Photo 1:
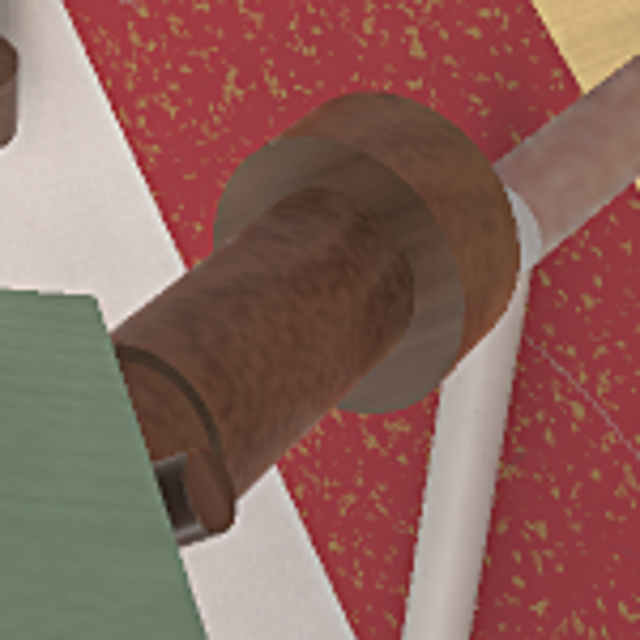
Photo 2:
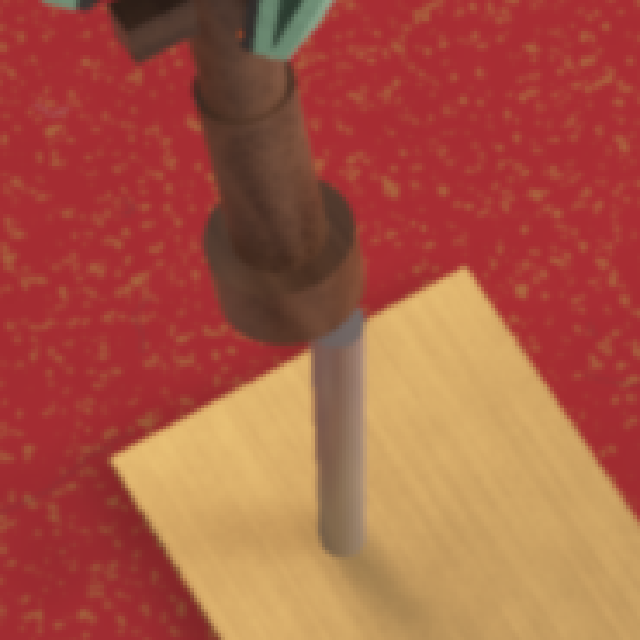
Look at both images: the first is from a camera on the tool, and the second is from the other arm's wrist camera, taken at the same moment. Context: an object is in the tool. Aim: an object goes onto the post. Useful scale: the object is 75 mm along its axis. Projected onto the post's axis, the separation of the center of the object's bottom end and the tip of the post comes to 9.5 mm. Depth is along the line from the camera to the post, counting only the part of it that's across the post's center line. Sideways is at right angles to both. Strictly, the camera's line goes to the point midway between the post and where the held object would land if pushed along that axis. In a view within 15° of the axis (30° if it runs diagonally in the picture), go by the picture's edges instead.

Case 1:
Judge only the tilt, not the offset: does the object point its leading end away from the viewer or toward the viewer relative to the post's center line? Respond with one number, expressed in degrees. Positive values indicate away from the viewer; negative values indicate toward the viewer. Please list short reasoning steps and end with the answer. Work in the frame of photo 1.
If it were straight, the object would be seen about 46° from end-on
It's seen about 33° from end-on
Its back end leans 46 - 33 = 13° toward the viewer, so its leading end points away from the viewer
Answer: 13
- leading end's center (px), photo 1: (397, 220)
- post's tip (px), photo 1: (498, 225)
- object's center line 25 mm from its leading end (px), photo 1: (192, 397)
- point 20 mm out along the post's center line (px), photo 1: (307, 379)
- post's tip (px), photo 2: (337, 322)
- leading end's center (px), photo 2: (291, 286)
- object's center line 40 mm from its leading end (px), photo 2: (226, 11)
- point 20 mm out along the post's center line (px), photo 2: (335, 232)
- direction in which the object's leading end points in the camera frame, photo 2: [0.10, 0.47, 0.88]
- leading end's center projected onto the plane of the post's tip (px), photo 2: (293, 327)
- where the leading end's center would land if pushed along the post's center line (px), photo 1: (484, 154)
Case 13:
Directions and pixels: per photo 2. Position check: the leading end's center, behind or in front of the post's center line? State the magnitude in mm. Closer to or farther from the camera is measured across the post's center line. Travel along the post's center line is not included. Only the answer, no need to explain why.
in front, 0.4 mm
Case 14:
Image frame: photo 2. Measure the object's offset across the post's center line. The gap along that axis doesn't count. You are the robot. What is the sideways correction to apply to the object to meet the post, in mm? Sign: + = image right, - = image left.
+4.6 mm
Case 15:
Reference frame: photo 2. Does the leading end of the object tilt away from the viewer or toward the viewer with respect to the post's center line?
toward
